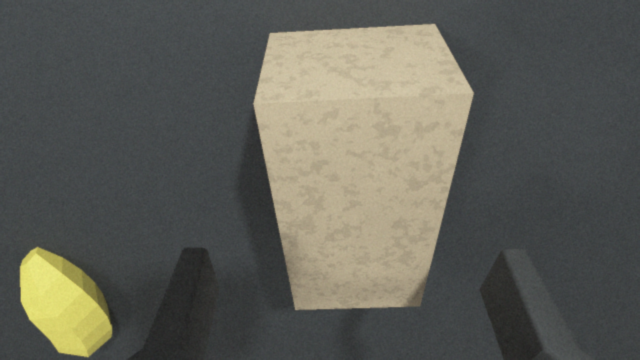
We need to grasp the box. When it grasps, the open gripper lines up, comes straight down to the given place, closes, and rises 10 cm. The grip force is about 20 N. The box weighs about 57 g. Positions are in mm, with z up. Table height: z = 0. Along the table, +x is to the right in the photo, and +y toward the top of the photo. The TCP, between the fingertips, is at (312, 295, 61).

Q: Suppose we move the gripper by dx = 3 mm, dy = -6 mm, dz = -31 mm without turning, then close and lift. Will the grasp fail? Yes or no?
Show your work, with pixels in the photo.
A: Open fingertips: (242, 205) and (463, 207)
Their height above the table: 30 mm
Way in: clear.
The fingers overlap it by 12 mm from their tips.
Width at the pads: 53 mm
Once gripped, the pads press on it head-on.
Weight: about 57 g
Center of mass: (354, 187), 1 mm horizontally from the middle of where it's gripped
The pads can hold that.
Answer: No

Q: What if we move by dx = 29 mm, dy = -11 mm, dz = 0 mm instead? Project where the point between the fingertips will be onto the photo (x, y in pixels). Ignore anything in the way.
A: (445, 290)

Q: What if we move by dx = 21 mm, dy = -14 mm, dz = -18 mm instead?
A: (407, 247)

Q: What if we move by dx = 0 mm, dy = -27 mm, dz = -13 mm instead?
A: (345, 282)
